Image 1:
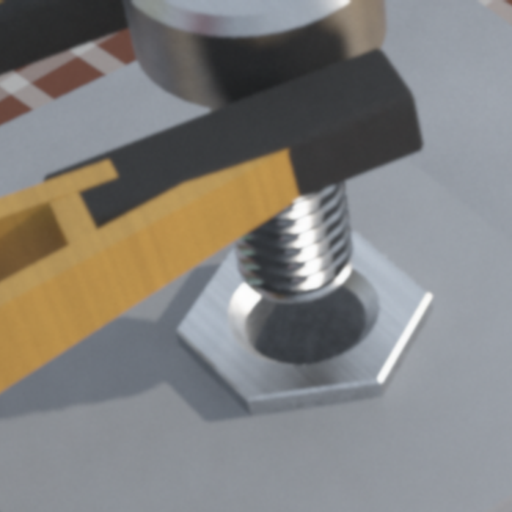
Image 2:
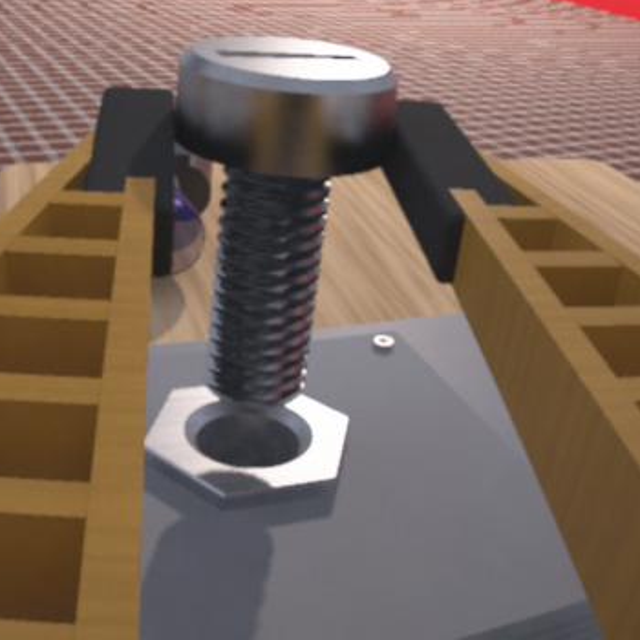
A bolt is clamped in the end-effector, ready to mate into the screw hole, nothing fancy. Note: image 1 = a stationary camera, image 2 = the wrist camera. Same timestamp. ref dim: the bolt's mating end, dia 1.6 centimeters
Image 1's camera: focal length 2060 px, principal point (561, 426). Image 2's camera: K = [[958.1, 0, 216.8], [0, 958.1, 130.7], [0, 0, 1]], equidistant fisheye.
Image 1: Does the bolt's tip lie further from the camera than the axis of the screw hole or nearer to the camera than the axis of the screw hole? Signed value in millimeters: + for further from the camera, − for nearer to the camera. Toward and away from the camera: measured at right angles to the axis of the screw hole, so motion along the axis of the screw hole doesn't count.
-0.1
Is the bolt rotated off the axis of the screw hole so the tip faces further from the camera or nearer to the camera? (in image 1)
Further
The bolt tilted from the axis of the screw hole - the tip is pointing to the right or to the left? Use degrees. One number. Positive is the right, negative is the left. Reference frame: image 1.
-0.3
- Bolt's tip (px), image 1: (296, 264)
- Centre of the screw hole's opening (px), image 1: (303, 310)
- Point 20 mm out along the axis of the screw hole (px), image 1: (286, 200)
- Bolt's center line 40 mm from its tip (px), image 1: (259, 24)
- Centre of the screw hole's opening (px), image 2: (248, 431)
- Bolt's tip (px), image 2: (253, 384)
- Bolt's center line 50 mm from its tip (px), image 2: (289, 67)
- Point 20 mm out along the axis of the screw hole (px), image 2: (258, 320)
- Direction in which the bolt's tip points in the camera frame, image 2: [-0.09, 0.96, 0.27]
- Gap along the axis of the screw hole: 8.8 mm
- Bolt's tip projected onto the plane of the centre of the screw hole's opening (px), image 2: (249, 431)
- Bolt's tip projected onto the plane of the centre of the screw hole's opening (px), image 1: (304, 311)
